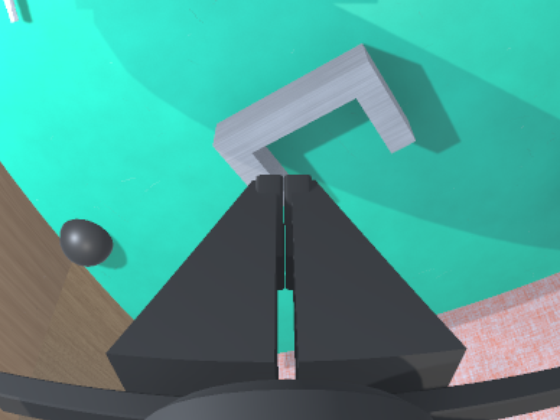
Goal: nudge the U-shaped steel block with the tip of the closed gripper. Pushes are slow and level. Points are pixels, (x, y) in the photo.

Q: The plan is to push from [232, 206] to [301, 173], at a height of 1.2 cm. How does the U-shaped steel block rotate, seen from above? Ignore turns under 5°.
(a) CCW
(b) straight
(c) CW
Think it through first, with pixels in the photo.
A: In the photo, it goes mostly right.
The center of mass is at [307, 123].
The push's line passes below the center of mass.
Pushing right, below the center of mass, turns it counterclockwise.
Answer: a
